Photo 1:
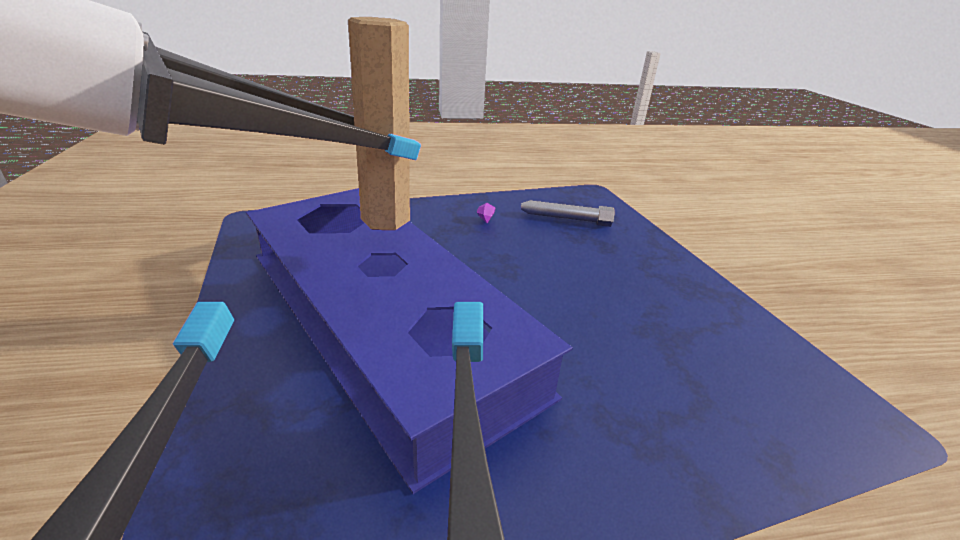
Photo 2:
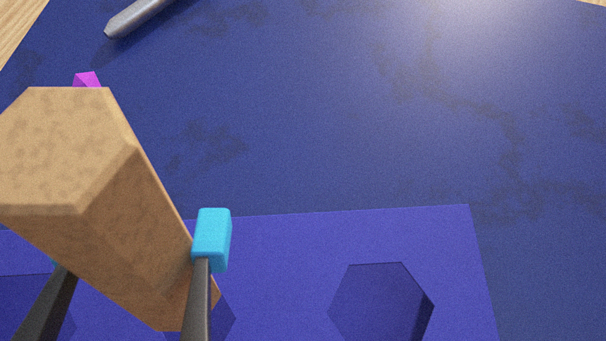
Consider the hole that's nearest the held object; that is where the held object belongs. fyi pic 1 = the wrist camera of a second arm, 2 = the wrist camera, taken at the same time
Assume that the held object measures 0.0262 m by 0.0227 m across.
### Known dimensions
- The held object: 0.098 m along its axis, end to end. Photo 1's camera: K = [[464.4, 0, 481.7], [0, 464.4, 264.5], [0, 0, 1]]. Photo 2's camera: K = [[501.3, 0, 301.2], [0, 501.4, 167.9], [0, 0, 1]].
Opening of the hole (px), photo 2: (196, 321)

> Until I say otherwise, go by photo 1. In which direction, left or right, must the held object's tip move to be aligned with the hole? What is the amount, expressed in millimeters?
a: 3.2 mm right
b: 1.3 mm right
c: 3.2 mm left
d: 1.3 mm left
c

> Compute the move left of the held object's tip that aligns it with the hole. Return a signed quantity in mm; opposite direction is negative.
3.2
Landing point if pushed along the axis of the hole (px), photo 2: (197, 311)
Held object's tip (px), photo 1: (385, 221)
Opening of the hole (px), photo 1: (382, 264)

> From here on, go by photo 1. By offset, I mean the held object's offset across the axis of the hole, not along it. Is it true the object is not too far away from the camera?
No

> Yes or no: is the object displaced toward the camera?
No
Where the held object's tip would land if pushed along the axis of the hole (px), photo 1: (387, 262)

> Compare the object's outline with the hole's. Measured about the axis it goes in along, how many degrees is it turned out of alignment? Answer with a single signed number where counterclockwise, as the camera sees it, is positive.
-3 degrees
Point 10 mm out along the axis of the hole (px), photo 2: (191, 316)
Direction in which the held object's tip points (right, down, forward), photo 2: [0.00, 0.46, 0.89]
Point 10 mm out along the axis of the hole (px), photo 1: (381, 249)
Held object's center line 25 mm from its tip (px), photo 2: (163, 274)
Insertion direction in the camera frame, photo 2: [0.00, 0.44, 0.90]
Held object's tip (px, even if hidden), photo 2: (181, 295)
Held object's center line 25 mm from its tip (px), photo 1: (383, 178)

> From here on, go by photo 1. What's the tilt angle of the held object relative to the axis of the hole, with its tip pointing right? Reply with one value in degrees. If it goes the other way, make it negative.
-1

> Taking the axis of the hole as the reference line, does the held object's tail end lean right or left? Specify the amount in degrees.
1° right
